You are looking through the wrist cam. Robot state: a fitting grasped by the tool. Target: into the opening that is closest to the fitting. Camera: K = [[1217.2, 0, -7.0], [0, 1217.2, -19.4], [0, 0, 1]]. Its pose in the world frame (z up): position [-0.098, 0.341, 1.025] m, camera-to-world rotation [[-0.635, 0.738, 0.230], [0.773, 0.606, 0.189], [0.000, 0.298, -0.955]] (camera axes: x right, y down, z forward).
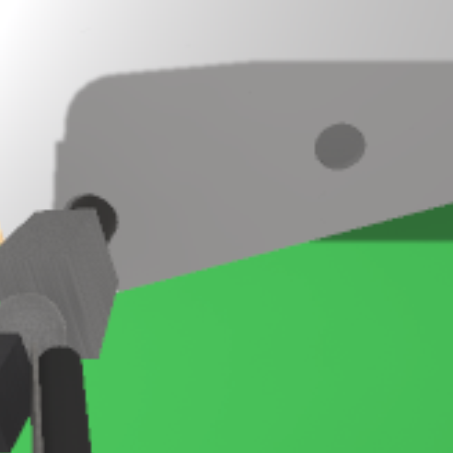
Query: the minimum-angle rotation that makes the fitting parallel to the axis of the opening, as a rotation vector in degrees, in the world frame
[-13, -21, 0]
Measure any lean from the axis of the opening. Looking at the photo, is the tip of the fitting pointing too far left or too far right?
It's pointing too far right.
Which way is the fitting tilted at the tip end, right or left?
Right
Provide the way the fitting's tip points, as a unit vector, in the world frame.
[-0.36, 0.21, -0.91]
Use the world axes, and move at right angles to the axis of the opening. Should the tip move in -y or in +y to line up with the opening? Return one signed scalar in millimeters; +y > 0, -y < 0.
4
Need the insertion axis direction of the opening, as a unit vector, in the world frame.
[0.00, 0.00, -1.00]
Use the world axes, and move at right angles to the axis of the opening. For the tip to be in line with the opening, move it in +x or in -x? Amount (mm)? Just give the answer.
5 mm +x
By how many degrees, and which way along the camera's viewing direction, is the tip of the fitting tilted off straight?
5° toward the camera
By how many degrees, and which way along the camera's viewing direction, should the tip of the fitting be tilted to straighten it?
5° away from the camera
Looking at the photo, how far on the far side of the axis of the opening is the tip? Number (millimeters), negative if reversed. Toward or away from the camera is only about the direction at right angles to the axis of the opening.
-6
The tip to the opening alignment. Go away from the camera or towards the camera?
away
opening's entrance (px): (87, 216)
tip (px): (94, 215)
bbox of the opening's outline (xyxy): [62, 193, 111, 238]
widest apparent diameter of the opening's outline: 50 px
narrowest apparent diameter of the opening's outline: 44 px
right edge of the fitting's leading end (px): (117, 217)
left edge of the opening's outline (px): (62, 219)
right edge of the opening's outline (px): (111, 212)
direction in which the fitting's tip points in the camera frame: [0.39, -0.41, 0.83]
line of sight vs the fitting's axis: 40 degrees
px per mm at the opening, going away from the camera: 5.0
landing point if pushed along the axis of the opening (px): (89, 184)
